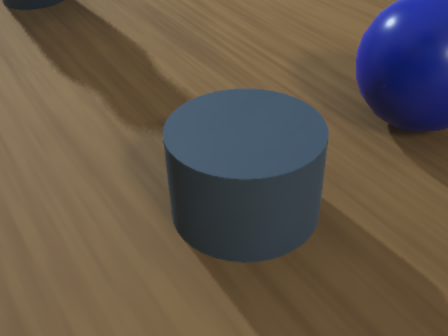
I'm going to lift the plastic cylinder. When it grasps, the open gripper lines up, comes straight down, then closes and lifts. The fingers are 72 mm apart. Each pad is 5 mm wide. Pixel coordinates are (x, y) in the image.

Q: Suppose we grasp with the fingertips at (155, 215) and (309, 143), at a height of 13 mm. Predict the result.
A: It's held firmly, and lifts cleanly.
